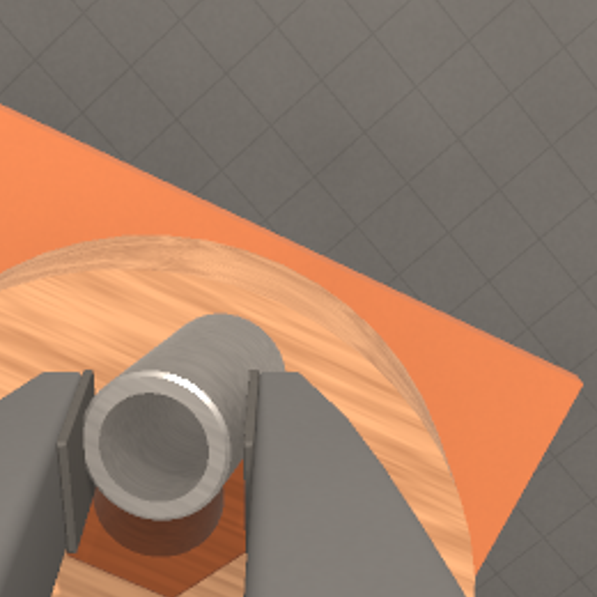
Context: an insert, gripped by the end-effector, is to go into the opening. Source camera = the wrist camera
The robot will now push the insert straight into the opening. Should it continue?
Not yet. Swing the insert's tail end 10° right, pivoting on its tip. Move the insert 0.4 cm left and 1.7 cm to the far side. Then guide it straight in.
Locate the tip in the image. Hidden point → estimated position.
(223, 376)
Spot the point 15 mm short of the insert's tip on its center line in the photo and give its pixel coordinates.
(187, 413)
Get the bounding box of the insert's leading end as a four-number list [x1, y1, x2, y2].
[161, 313, 286, 437]
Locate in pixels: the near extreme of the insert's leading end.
(239, 316)
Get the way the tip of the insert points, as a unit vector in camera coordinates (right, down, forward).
[0.18, -0.29, 0.94]
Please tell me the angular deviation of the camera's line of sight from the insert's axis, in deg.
20
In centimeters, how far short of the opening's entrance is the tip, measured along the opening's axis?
0.3 cm
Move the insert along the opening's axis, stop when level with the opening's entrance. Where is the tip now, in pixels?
(224, 369)
